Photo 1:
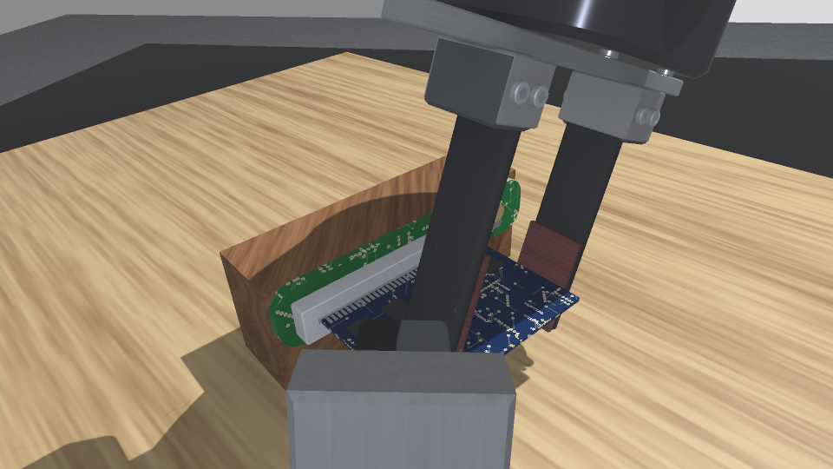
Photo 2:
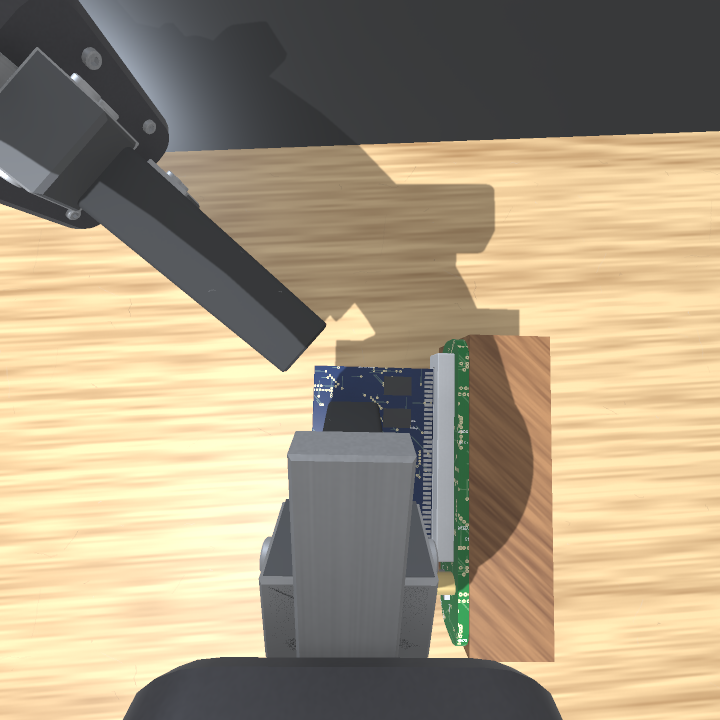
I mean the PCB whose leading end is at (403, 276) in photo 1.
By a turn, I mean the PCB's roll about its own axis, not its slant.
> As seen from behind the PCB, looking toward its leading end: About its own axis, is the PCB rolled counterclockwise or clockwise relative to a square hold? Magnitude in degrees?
Counterclockwise, 20.9 degrees
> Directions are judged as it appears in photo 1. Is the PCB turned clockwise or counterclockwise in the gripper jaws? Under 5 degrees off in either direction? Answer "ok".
Counterclockwise
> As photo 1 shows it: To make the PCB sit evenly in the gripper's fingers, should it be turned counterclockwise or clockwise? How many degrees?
Clockwise, 20.9 degrees
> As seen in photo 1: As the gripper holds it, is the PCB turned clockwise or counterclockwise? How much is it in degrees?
Counterclockwise, 20.9 degrees
